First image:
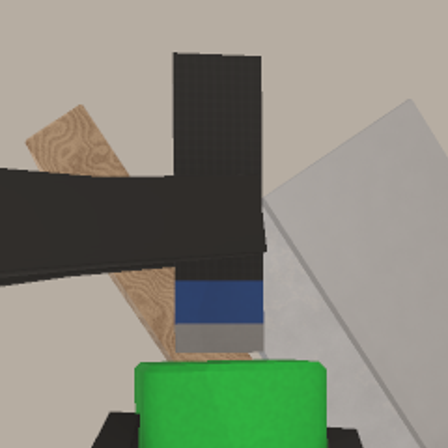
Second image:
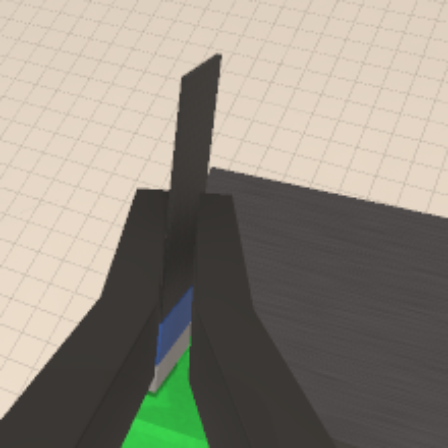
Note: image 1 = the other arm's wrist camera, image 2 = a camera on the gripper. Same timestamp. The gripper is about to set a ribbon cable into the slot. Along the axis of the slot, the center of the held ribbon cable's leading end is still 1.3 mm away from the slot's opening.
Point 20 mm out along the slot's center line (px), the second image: [182, 234]

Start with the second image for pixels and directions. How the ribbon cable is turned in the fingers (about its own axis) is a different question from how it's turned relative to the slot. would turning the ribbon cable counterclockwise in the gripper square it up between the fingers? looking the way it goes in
yes

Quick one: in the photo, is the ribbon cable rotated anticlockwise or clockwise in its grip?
It's rotated clockwise in its grip.
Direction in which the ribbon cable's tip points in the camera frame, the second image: [-0.08, 0.93, 0.37]
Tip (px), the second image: [168, 366]
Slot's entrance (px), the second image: [168, 368]
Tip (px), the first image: [219, 352]

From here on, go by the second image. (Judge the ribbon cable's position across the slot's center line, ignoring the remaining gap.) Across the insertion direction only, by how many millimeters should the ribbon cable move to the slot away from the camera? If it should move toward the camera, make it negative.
+1.6 mm

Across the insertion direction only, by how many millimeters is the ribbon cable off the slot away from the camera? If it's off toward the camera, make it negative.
-1.6 mm
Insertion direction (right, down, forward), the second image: [-0.07, 0.92, 0.38]
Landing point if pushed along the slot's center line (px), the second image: [167, 375]
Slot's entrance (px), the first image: [229, 361]
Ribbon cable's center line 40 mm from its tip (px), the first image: [217, 64]
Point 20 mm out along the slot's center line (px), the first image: [227, 219]
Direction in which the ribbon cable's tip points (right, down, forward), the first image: [0.01, 1.00, 0.03]

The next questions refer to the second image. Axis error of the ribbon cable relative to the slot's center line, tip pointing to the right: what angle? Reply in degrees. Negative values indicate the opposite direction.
0
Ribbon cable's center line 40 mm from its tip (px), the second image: [201, 75]
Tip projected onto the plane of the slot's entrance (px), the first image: [219, 361]
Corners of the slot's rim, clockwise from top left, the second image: [179, 342], [191, 346], [156, 396], [143, 392]

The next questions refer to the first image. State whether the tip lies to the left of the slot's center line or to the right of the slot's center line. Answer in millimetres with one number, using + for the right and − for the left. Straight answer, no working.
-1.4

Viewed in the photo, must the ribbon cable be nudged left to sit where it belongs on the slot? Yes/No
No
